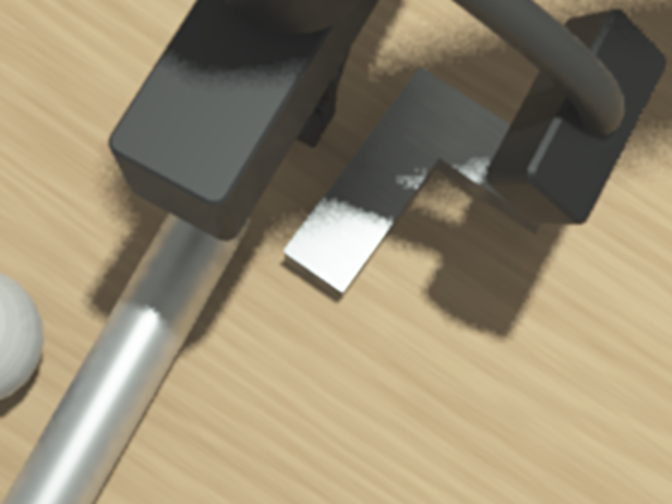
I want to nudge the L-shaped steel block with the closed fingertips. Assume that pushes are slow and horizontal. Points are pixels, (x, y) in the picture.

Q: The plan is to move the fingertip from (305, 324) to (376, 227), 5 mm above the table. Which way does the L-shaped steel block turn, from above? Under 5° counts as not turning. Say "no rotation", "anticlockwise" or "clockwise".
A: no rotation
